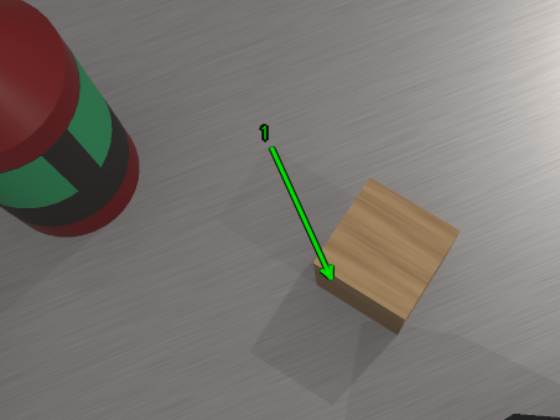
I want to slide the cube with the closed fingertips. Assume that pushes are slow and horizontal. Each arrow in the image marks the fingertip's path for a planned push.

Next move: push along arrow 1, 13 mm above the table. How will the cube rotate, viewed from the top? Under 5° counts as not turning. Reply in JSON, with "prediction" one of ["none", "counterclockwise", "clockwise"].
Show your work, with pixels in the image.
The push goes from (272, 148) to (330, 277).
In the image, it goes mostly down.
The center of mass is at (384, 259).
The push's line passes left of the center of mass.
Pushing down, left of the center of mass, turns it counterclockwise.
Answer: {"prediction": "counterclockwise"}
